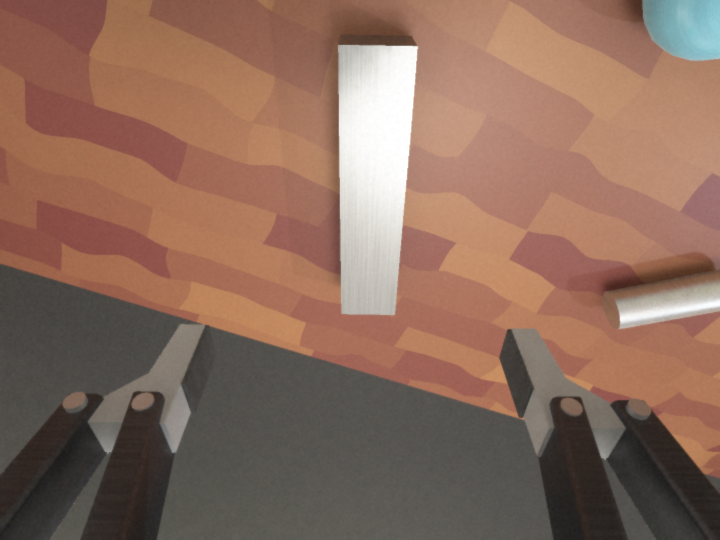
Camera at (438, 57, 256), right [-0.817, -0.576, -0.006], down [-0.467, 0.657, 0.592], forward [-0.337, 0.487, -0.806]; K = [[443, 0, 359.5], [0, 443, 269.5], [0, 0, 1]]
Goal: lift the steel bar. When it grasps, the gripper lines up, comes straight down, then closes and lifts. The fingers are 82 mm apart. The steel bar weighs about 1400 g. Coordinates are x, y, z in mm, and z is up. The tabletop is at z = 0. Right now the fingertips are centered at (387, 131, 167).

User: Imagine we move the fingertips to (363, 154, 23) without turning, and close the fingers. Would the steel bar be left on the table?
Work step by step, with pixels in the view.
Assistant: Open fingertips: (300, 202) and (439, 204)
Their height above the table: 23 mm
Way in: clear.
The fingers overlap it by 6 mm from their tips.
Width at the pads: 36 mm
Once gripped, the pads press on it head-on.
Weight: about 1400 g
Center of mass: (371, 194), 2 mm horizontally from the middle of where it's gripped
The pads can hold that.
Answer: No.

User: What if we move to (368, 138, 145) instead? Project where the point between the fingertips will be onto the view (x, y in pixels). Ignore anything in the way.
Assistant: (391, 328)

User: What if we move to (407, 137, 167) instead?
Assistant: (285, 323)
